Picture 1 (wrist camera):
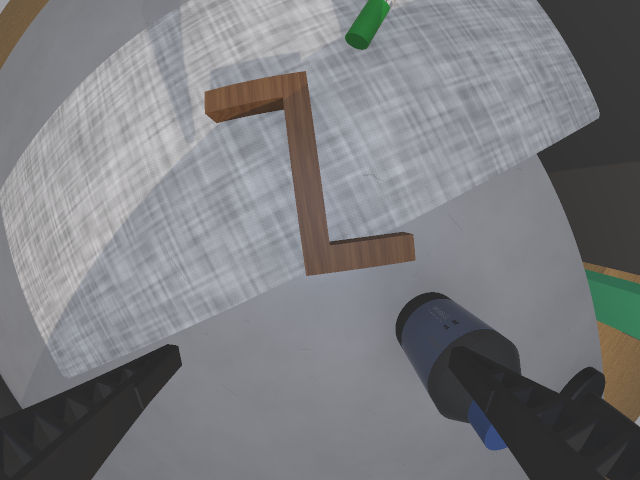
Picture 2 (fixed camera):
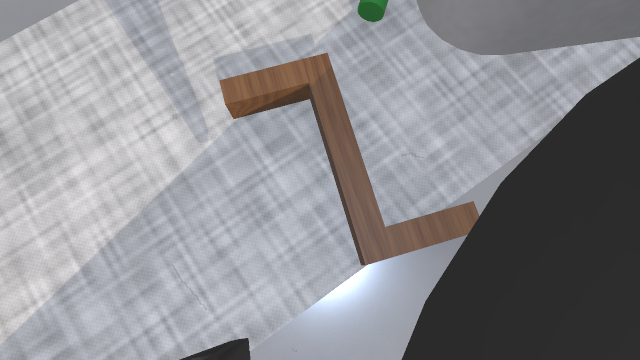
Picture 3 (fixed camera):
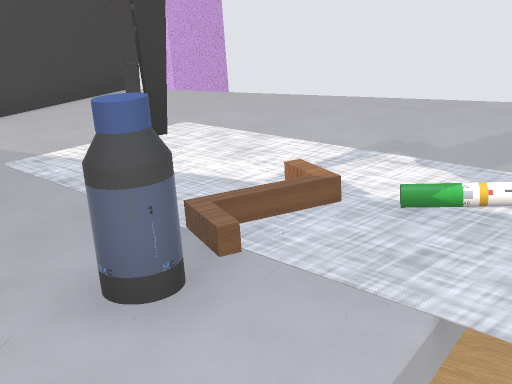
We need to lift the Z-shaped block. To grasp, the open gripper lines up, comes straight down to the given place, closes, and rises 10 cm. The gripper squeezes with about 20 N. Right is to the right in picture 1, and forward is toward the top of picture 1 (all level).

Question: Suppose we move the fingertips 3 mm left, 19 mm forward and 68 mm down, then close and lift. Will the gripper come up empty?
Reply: Yes
